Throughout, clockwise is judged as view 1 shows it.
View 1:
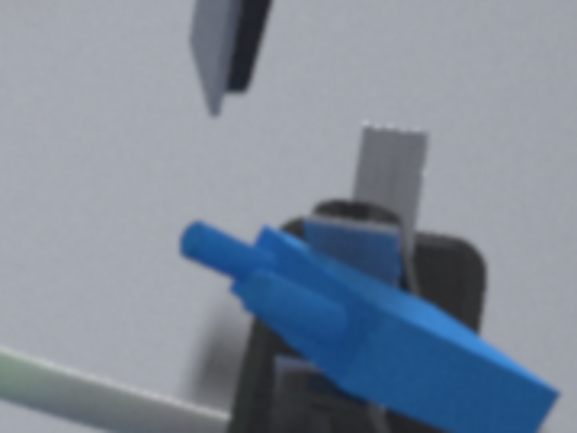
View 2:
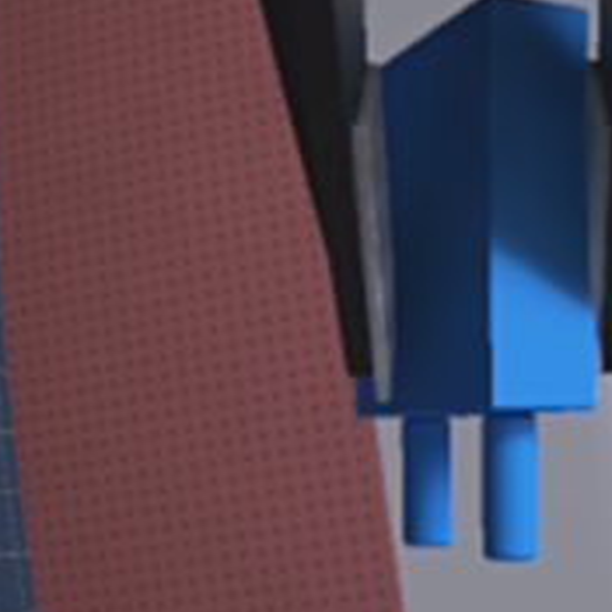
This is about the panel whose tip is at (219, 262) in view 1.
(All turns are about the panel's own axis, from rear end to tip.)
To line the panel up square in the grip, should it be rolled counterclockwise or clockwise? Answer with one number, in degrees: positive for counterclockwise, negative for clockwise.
29
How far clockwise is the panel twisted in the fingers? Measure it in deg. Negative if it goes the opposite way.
29
